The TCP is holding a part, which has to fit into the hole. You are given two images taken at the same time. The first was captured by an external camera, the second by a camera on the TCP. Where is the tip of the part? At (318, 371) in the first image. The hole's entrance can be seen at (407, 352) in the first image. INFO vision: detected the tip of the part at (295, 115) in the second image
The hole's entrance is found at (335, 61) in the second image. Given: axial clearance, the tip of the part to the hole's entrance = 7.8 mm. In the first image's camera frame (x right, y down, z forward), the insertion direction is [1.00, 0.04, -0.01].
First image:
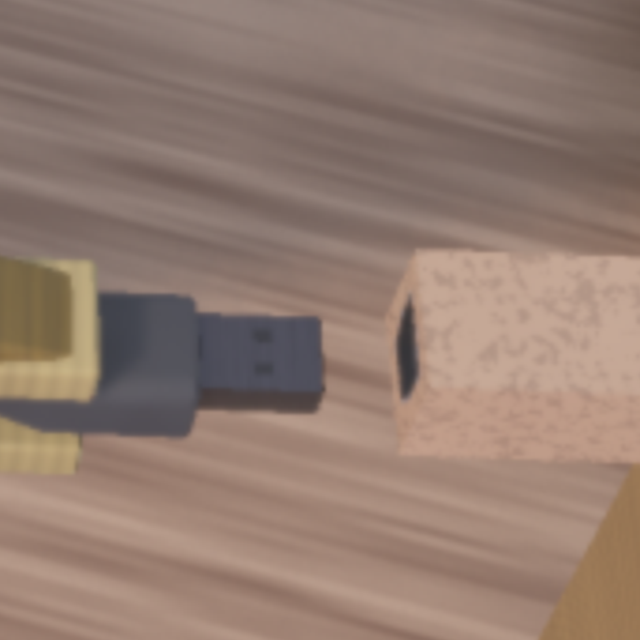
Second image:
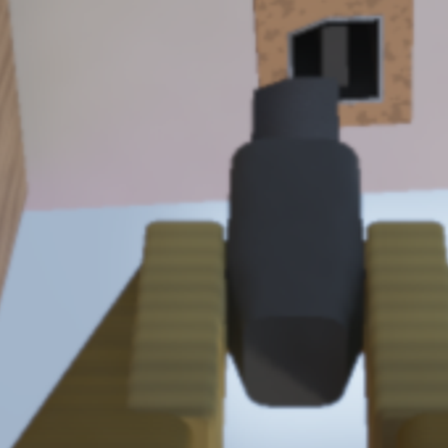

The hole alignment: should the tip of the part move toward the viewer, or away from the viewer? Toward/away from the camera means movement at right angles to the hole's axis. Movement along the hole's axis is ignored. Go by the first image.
toward

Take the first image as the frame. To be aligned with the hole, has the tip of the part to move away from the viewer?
no
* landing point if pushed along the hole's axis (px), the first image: (398, 374)
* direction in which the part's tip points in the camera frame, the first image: [1.00, 0.03, -0.07]
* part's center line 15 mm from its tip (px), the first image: (161, 365)

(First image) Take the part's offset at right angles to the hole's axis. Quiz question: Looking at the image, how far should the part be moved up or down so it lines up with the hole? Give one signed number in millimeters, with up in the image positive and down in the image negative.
+2.1 mm
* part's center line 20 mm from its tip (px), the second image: (295, 257)
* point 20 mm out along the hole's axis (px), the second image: (353, 196)

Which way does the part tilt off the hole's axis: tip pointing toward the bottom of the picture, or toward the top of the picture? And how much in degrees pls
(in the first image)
0°
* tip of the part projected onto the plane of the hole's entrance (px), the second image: (290, 65)

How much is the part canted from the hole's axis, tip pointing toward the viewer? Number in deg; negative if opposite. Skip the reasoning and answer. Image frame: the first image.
+3

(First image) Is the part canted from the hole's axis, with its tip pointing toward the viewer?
yes
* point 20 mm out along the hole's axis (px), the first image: (198, 344)
